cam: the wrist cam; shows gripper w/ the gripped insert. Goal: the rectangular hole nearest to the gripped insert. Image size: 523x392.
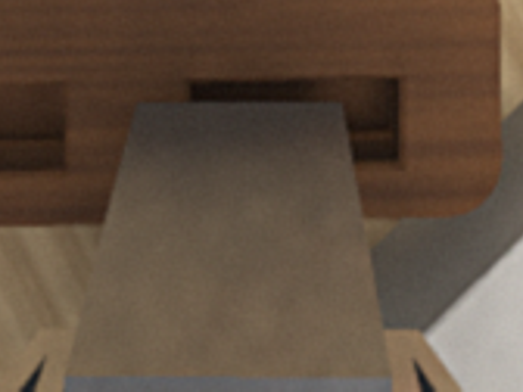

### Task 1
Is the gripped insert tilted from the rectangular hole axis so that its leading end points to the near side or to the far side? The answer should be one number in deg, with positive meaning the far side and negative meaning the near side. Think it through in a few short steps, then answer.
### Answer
If it were straight, the gripped insert would be seen about 21° from end-on
It's seen about 21° from end-on
Its tail end leans 21 - 21 = 0°
=> 0

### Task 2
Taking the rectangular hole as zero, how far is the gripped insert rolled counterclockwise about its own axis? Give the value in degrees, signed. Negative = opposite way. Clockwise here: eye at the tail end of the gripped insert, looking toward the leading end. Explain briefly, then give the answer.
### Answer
Across its leading end, its midline runs from [137, 140] to [341, 140]
Matched to the rectangular hole, that would run from [137, 141] to [341, 139]
So it's rolled about 1° clockwise
=> -1

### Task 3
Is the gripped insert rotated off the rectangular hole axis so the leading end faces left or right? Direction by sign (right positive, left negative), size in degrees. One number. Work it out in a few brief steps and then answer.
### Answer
Leading end at [239, 140]
50 mm back along its center line: [233, 281]
If it were straight, that would be at [244, 277]
The difference has a component of 10.4 px left
At about 7.22 px/mm, that's 10.4 / 7.22 = 1.4 mm
Its tail end leans asin(1.4 / 50) = 2° that way, so its leading end points right
=> 2
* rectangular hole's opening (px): [295, 124]
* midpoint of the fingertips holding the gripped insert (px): [230, 364]
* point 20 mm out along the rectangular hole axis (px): [302, 168]
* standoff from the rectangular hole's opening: 6.9 mm
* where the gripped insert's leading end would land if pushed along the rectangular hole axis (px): [238, 126]
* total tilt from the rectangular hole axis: 2°
